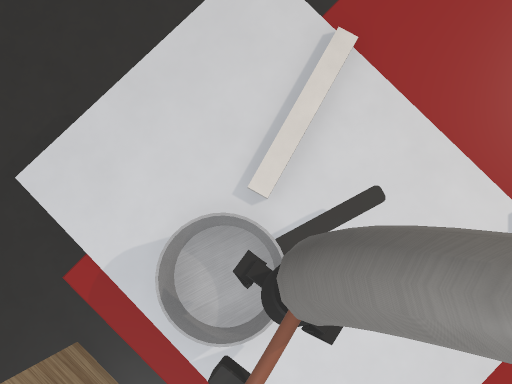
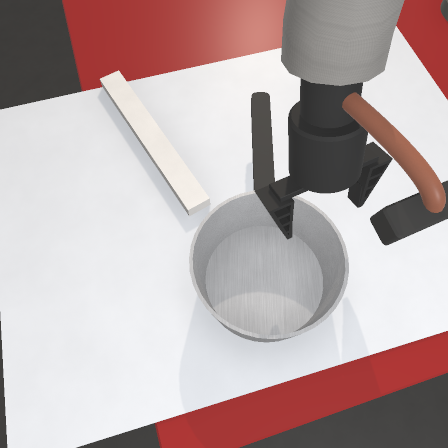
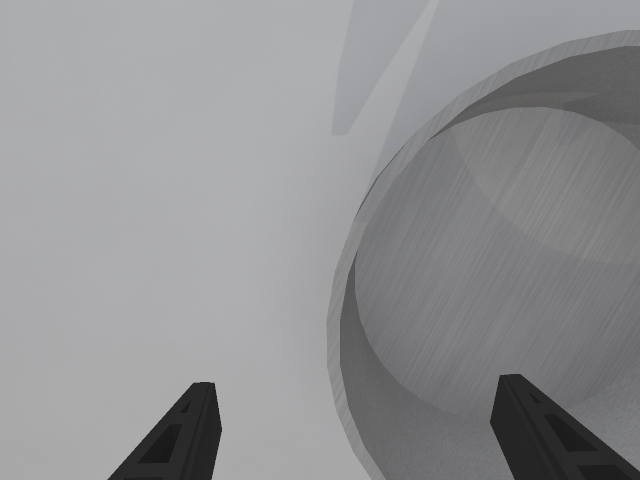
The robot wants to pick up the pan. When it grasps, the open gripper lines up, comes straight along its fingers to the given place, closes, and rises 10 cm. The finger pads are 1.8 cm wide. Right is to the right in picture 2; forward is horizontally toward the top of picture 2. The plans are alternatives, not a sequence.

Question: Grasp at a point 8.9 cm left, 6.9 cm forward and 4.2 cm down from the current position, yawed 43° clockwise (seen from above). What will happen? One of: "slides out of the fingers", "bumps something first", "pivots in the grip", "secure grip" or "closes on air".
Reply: bumps something first

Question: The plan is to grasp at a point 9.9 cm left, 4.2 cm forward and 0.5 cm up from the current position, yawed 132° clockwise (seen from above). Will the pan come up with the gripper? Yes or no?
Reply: No

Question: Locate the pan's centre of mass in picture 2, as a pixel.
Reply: (265, 264)

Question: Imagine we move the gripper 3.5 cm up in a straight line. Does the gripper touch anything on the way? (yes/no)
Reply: no

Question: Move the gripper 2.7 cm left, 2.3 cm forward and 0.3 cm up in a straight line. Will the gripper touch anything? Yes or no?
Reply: No
